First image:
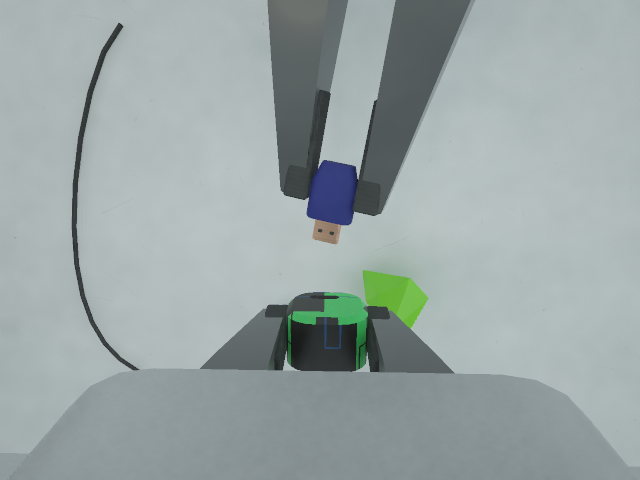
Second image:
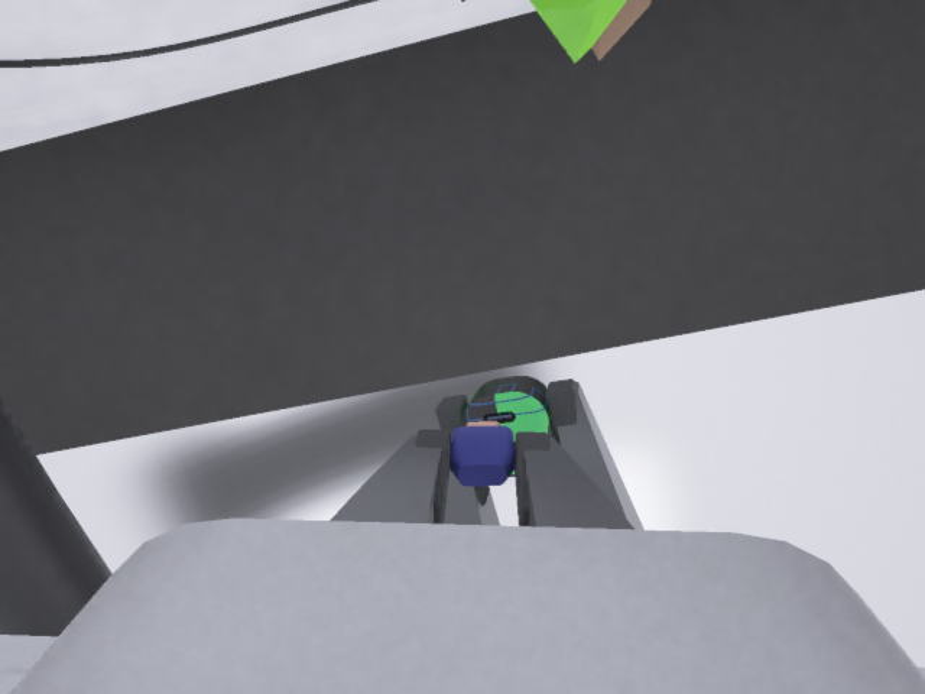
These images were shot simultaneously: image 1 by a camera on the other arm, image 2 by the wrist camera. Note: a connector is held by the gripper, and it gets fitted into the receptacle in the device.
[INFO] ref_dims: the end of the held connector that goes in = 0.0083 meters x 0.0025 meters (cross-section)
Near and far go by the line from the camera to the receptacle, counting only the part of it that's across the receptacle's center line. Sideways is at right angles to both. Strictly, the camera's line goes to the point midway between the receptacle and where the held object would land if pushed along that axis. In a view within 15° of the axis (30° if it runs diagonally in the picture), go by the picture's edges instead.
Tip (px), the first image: (324, 241)
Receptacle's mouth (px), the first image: (324, 297)
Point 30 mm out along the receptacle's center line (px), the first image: (325, 200)
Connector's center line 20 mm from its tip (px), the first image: (336, 178)
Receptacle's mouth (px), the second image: (499, 418)
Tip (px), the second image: (483, 426)
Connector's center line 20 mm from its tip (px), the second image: (482, 465)
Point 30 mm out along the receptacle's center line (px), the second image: (477, 467)
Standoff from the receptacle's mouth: 16.7 mm
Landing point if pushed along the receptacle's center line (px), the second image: (494, 402)
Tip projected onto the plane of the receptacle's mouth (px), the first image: (324, 292)
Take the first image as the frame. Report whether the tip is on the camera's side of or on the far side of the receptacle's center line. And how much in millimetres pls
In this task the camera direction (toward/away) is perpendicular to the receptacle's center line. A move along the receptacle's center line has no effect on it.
Far side, 4.5 mm
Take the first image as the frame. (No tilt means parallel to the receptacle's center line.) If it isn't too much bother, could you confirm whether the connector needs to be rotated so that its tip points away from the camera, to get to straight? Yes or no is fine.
No
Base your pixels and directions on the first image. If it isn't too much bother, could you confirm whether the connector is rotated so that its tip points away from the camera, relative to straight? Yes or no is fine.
Yes
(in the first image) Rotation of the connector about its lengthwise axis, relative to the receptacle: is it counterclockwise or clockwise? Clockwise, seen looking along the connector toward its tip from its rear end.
Clockwise
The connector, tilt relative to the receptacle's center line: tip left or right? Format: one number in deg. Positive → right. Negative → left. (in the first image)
-9
